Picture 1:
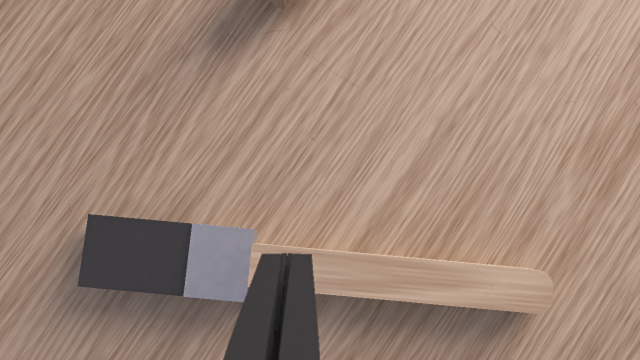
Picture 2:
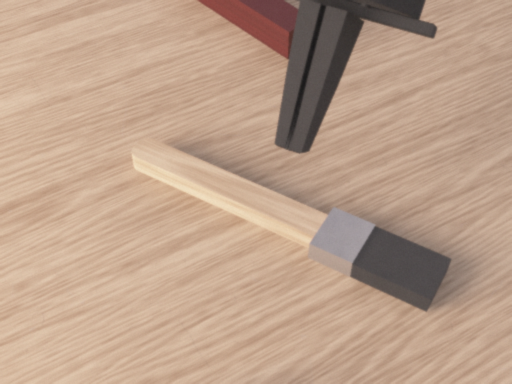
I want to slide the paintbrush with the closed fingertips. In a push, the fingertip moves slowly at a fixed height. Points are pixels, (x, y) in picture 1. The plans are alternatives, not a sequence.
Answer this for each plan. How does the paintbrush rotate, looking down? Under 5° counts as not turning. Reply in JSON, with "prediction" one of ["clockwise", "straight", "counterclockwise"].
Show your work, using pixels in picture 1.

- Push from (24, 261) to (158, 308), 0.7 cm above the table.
Center of mass: (287, 267)
Looking along the push, its line passes 3.4 cm right of the center of mass.
Pushing on the right turns it counterclockwise.
Answer: {"prediction": "counterclockwise"}

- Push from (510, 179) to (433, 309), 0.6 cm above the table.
Center of mass: (287, 267)
Looking along the push, its line passes 6.2 cm left of the center of mass.
Pushing on the left turns it clockwise.
Answer: {"prediction": "clockwise"}
